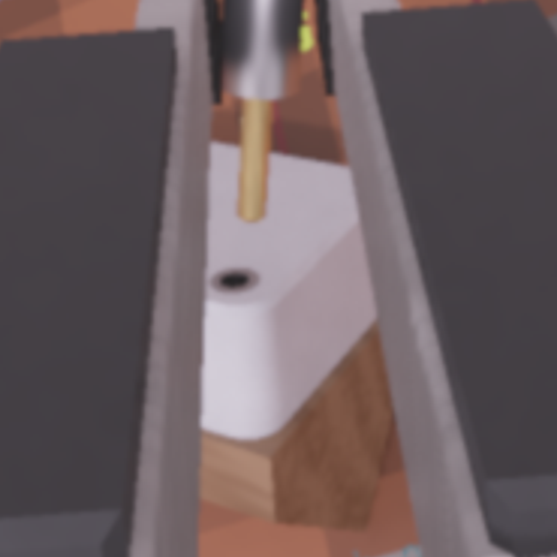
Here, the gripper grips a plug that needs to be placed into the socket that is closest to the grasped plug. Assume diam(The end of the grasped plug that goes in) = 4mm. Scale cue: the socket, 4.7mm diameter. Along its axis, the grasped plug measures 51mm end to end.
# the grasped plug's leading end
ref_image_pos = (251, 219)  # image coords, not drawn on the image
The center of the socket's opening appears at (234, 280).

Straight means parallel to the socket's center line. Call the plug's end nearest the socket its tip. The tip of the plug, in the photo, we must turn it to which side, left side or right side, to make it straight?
right
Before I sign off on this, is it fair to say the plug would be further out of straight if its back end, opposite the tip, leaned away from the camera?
Yes
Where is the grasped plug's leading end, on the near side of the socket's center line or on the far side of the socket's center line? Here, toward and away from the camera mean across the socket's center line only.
near side
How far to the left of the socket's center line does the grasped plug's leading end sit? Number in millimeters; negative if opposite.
-3
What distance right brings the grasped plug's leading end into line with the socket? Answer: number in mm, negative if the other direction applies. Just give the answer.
-3
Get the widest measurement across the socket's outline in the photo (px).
30 px
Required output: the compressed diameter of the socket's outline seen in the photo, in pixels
16 px
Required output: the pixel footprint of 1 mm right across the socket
6.5
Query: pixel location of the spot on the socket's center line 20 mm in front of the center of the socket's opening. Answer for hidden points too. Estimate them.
(224, 160)
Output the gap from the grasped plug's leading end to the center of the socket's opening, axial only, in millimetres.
23 mm
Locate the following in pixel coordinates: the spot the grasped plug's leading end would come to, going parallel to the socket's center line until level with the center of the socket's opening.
(264, 376)
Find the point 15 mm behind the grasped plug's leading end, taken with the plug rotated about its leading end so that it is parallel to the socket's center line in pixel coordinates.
(242, 114)
